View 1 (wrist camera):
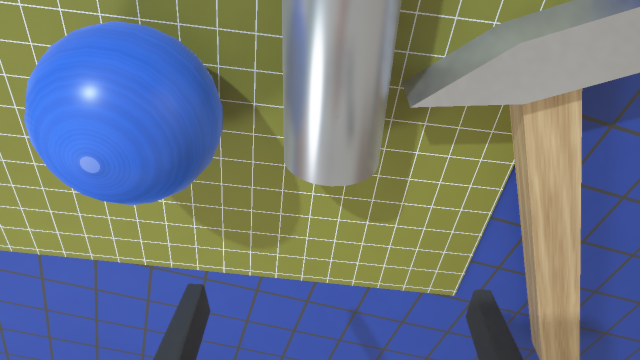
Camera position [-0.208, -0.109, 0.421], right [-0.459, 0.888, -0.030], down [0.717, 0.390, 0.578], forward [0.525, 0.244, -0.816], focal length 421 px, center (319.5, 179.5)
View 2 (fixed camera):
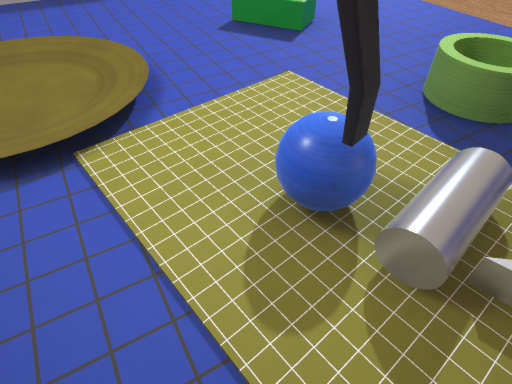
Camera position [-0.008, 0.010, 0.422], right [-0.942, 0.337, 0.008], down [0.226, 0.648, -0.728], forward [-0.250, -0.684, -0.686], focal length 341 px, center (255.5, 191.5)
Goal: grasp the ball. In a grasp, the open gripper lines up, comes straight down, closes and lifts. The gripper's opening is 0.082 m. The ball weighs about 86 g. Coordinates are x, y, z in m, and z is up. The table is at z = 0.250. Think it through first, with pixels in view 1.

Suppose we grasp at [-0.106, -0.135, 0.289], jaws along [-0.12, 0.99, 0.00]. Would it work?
Open fingertips: [20, 108] and [248, 178]
Their height above the table: 0.039 m
Way in: clear.
The fingers overlap it by 0.026 m from their tips.
Width at the pads: 0.062 m
Once gripped, the pads press on it about 10° from head-on.
Weight: about 86 g
Center of mass: [132, 116], 0.006 m horizontally from the middle of where it's gripped
The pads can hold that.
Answer: Yes.
